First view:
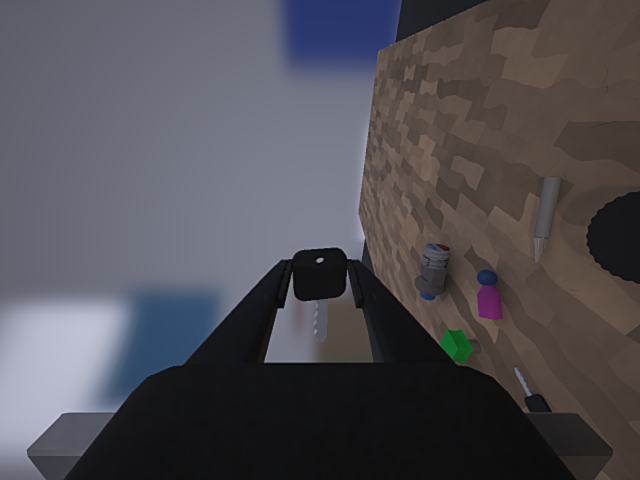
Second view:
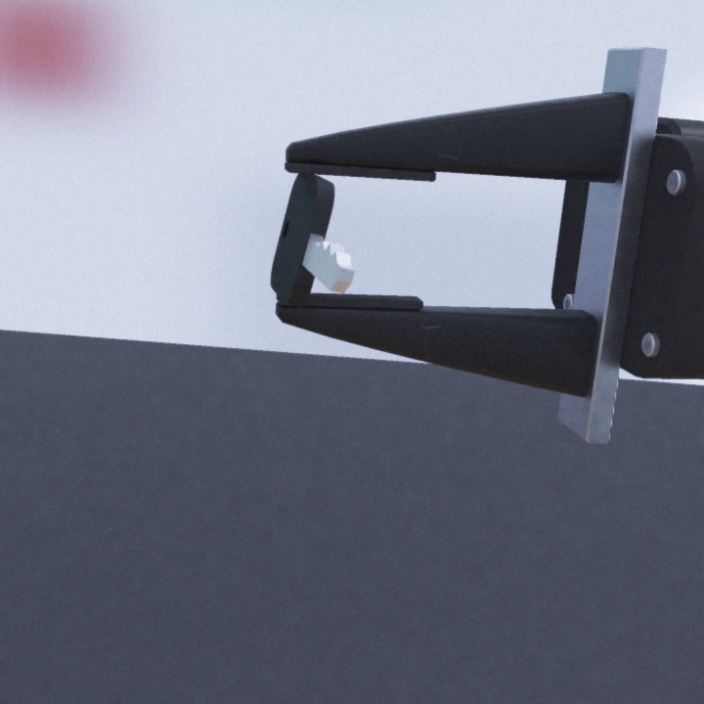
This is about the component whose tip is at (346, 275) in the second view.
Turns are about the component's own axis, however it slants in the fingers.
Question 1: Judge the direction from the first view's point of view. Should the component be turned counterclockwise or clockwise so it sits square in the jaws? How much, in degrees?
clockwise, 11°
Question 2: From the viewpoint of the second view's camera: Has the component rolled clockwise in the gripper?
yes
